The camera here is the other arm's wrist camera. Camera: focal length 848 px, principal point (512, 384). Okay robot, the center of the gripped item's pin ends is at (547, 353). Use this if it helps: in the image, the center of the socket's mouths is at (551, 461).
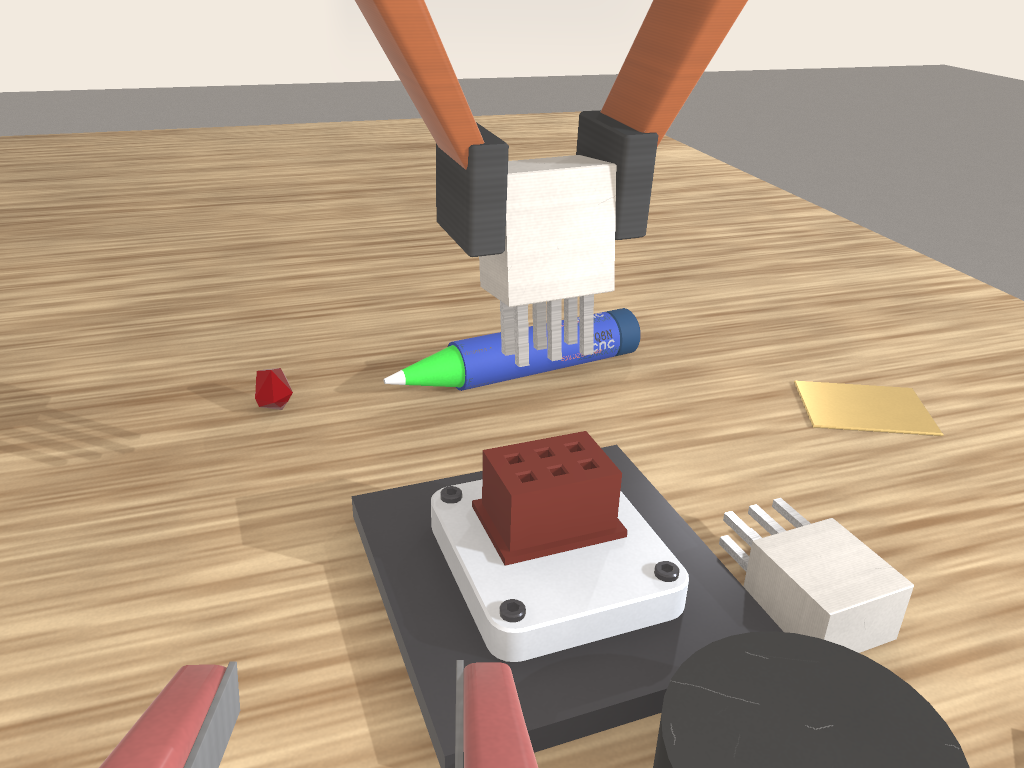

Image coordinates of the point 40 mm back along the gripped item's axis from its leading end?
(544, 176)

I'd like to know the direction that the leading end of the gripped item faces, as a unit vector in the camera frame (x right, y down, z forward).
[0.03, 0.92, 0.38]

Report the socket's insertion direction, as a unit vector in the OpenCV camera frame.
[-0.02, 0.88, 0.48]

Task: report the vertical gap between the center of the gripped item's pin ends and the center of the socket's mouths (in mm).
26.9 mm

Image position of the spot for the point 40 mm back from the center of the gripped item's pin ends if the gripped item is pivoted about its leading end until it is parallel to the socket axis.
(555, 180)

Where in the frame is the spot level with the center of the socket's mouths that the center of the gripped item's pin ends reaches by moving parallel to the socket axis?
(542, 451)

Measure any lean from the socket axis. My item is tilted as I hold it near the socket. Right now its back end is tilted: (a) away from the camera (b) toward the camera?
a

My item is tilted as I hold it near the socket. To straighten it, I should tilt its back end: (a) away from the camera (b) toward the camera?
b

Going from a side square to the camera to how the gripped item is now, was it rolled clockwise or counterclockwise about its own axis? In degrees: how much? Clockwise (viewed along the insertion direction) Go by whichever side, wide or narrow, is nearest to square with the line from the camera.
counterclockwise, 24 degrees

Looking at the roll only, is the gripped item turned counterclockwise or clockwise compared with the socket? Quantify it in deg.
counterclockwise, 2 degrees

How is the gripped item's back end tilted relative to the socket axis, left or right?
left

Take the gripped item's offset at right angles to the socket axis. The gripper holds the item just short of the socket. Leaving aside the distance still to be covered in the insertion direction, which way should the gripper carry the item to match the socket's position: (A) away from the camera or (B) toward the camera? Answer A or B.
B

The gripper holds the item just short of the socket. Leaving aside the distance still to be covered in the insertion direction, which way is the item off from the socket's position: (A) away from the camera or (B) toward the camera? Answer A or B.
A

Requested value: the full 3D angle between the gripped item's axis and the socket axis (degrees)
7 degrees
